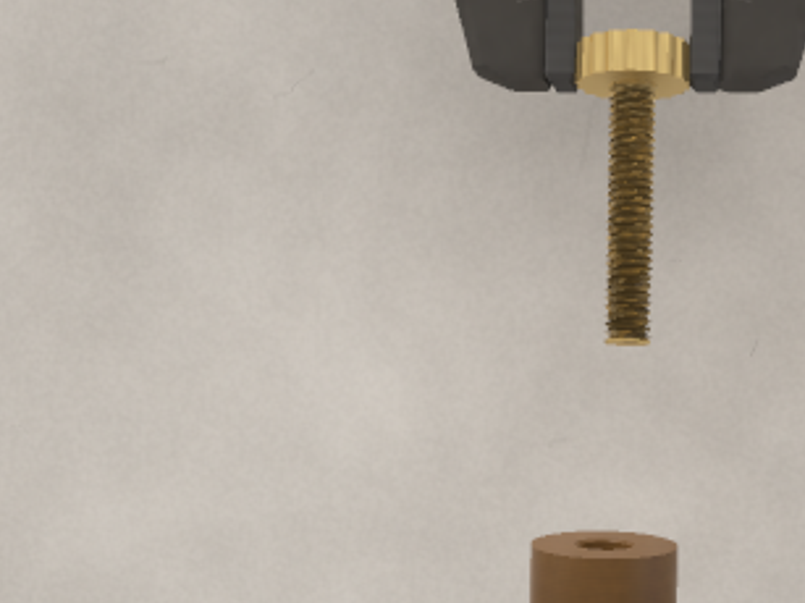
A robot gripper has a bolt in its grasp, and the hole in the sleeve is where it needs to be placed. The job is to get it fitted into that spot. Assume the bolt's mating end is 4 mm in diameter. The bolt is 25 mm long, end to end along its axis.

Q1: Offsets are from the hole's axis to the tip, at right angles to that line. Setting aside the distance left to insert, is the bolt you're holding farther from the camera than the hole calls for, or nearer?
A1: Nearer
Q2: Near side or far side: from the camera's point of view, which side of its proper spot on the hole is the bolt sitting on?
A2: Near side
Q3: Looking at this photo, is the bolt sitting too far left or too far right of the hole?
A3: It's sitting too far right.
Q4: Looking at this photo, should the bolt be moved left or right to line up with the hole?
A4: It should be moved left.
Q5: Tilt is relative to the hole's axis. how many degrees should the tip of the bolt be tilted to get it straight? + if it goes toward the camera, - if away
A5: -6°
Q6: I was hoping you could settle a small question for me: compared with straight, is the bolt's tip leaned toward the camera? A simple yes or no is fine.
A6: Yes
